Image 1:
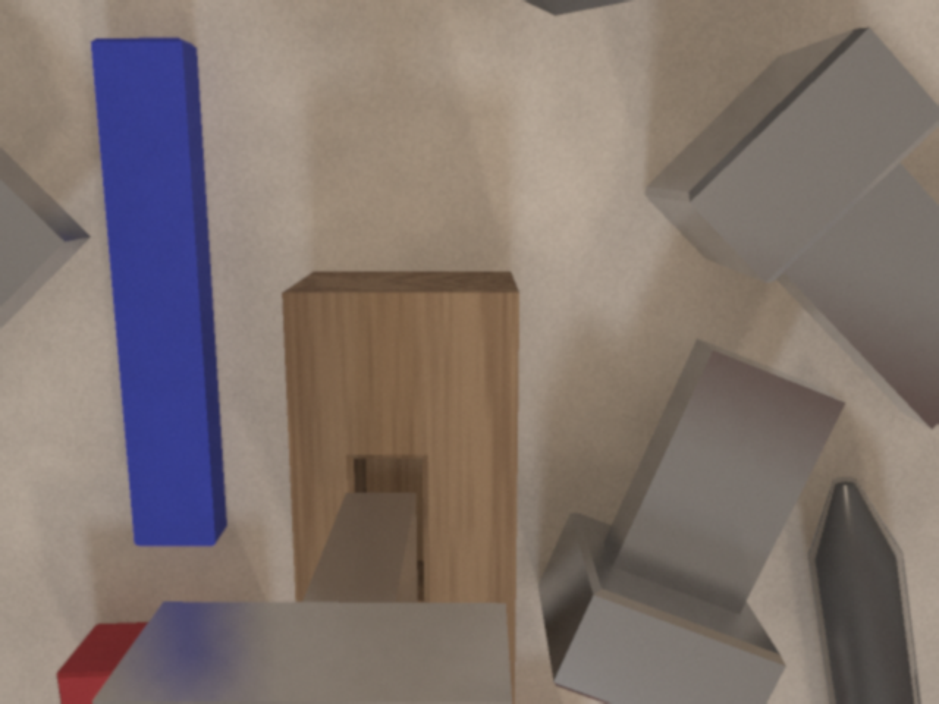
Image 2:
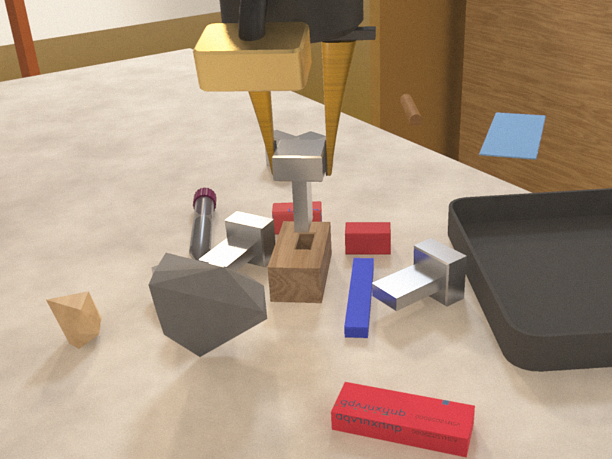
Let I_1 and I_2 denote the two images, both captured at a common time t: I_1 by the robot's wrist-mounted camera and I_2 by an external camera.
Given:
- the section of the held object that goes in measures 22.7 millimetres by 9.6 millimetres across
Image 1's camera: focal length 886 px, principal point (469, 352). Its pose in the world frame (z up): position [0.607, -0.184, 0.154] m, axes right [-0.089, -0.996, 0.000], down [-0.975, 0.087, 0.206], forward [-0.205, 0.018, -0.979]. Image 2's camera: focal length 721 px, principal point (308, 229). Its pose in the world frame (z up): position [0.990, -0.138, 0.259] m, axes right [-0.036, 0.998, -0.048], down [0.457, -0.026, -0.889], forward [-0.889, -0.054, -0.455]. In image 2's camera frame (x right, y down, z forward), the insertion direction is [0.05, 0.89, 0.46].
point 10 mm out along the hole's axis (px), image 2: (304, 227)
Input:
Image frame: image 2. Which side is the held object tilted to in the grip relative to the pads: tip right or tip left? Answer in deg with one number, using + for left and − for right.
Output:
1
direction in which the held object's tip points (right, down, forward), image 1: [0.01, -0.21, 0.98]
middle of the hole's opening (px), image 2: (304, 240)
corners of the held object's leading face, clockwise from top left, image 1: (346, 492), (416, 492), (418, 642), (350, 642)
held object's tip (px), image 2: (303, 225)
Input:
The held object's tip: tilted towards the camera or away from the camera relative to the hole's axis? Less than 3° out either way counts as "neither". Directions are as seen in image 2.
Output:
neither
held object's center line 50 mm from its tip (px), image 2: (300, 156)
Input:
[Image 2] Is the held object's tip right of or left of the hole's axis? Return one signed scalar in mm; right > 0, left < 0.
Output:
-0.2
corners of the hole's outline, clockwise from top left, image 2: (299, 232), (314, 232), (310, 248), (295, 248)
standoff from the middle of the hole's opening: 11.9 mm
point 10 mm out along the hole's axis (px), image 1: (382, 562)
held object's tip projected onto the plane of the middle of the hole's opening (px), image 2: (304, 240)
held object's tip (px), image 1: (382, 569)
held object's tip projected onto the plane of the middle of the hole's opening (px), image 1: (390, 534)
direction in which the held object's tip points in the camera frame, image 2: [0.04, 0.89, 0.45]
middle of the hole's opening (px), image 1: (388, 533)
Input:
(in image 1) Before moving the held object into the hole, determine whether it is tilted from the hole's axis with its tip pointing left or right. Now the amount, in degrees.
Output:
0°
